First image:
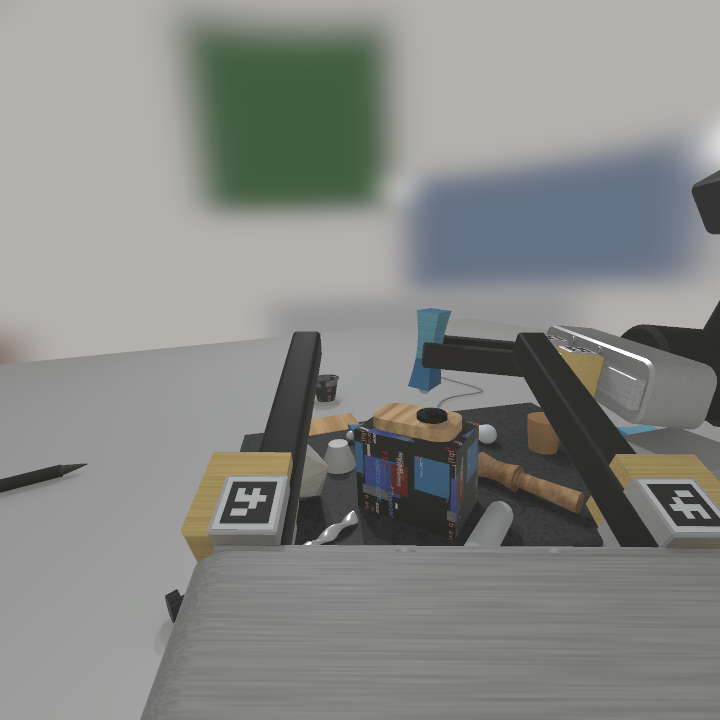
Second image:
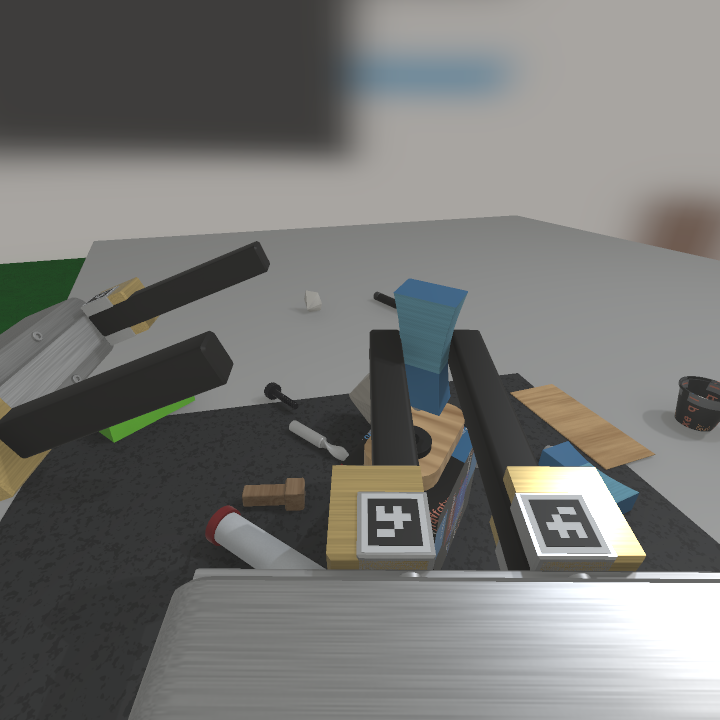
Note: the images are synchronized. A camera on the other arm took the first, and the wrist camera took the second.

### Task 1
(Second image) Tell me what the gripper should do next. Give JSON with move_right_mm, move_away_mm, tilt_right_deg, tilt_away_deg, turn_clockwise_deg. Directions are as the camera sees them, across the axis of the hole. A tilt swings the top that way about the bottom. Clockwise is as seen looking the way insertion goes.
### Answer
{"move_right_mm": -2.8, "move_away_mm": -5.8, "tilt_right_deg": 0, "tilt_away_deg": 7, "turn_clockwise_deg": 0}
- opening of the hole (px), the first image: (431, 412)
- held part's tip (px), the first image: (423, 392)
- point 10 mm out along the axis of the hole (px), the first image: (431, 399)
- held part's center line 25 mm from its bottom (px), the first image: (428, 359)
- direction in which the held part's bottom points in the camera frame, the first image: [-0.08, 0.96, 0.26]
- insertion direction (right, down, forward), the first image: [0.05, 0.97, 0.23]
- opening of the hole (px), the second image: (408, 437)
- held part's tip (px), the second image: (418, 407)
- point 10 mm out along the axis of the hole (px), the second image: (410, 420)
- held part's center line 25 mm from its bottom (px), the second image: (422, 364)
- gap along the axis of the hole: 14 mm
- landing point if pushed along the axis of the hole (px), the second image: (415, 431)
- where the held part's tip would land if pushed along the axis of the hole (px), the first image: (424, 411)
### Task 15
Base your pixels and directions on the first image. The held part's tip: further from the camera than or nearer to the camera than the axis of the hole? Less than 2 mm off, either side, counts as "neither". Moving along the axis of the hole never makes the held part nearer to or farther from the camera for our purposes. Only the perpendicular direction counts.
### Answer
further
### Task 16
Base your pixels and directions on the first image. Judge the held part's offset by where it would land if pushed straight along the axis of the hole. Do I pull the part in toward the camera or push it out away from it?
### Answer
Pull it in toward the camera, 3 mm.
